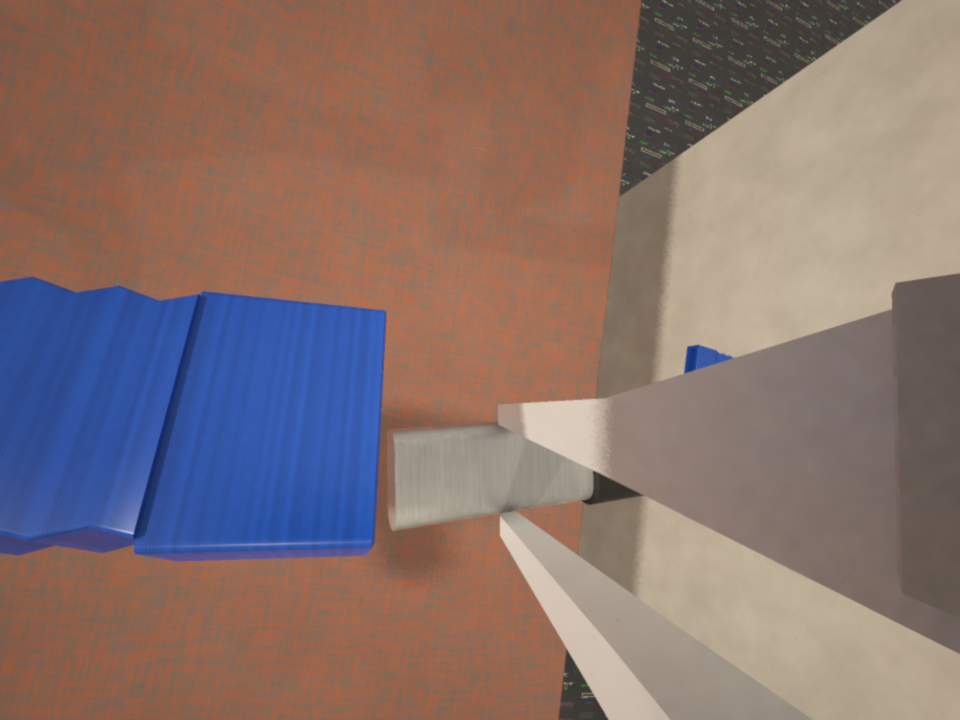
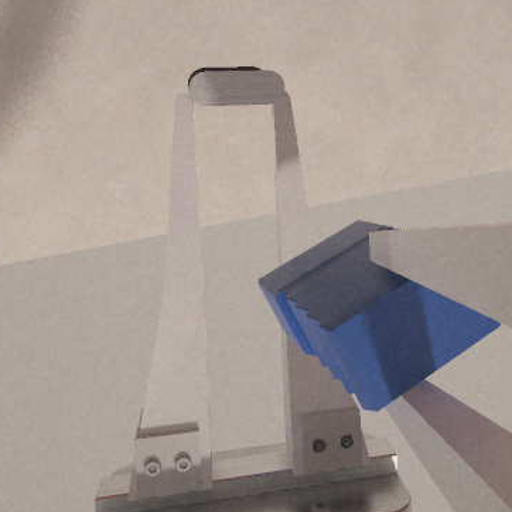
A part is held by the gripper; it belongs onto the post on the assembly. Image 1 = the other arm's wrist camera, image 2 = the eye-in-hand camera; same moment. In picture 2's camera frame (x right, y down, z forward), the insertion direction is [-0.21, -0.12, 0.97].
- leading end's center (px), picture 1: (377, 431)
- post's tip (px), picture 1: (391, 479)
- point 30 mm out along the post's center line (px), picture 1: (247, 496)
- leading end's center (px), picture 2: (323, 274)
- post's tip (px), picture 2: (237, 88)
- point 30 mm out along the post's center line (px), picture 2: (245, 91)
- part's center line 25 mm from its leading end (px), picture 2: (355, 291)
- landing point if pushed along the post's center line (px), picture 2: (315, 261)
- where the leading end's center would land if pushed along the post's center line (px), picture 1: (459, 425)

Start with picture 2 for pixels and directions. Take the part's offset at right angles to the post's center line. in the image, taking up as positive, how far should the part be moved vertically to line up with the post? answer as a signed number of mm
+45 mm

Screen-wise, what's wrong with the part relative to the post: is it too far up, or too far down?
It's too far down on the screen.

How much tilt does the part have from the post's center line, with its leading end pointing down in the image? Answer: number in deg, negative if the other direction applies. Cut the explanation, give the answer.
8

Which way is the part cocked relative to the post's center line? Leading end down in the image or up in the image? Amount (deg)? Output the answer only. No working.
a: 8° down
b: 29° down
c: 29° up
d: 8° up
a

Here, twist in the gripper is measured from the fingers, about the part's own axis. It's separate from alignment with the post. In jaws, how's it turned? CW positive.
-25°

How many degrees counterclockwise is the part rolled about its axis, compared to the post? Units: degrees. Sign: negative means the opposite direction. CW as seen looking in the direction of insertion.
25

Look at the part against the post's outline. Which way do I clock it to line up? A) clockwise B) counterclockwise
A

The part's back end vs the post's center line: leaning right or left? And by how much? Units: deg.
5° right

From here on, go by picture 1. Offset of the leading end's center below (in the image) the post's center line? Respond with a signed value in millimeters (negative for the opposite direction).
-8

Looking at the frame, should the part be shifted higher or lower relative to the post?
Lower
